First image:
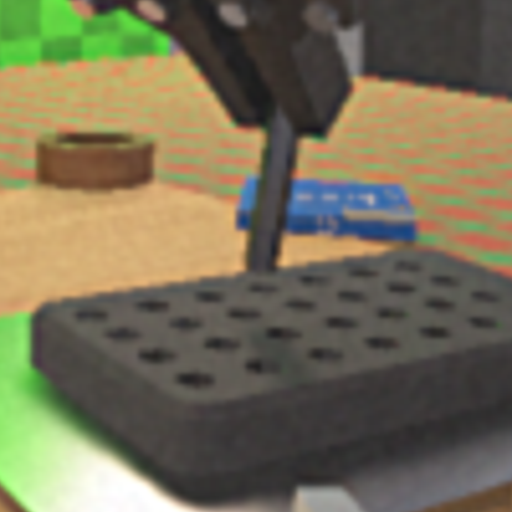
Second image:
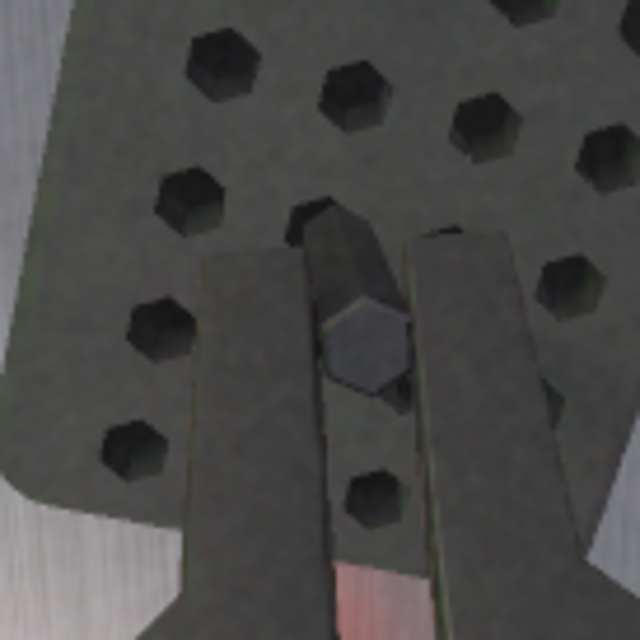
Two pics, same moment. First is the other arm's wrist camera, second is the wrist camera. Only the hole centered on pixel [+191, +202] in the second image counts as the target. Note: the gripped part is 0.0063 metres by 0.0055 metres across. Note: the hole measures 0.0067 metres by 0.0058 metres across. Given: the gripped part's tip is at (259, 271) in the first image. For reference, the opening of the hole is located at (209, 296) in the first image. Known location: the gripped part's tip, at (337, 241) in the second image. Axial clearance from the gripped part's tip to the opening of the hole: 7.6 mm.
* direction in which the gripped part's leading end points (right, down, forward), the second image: [-0.09, -0.20, 0.97]
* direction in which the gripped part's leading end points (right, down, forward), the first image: [-0.14, 0.96, 0.25]
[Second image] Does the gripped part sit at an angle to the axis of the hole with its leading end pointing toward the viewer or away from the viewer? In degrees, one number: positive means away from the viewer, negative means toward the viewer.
11
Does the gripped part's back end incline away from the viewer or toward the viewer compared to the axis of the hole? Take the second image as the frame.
toward
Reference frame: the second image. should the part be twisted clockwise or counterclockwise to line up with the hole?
clockwise
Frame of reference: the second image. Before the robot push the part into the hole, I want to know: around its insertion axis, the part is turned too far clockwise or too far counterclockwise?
Too far counterclockwise
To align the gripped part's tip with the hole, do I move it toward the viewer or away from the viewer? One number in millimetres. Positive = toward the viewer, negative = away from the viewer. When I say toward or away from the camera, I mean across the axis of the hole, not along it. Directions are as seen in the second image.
0
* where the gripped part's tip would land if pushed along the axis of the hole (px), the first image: (257, 313)
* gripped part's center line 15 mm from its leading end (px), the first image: (274, 186)
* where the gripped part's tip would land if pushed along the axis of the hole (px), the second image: (334, 210)
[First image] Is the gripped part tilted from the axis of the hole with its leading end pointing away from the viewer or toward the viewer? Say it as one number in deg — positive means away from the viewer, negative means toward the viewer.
-7
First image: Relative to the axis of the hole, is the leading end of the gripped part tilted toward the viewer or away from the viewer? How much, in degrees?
7° toward
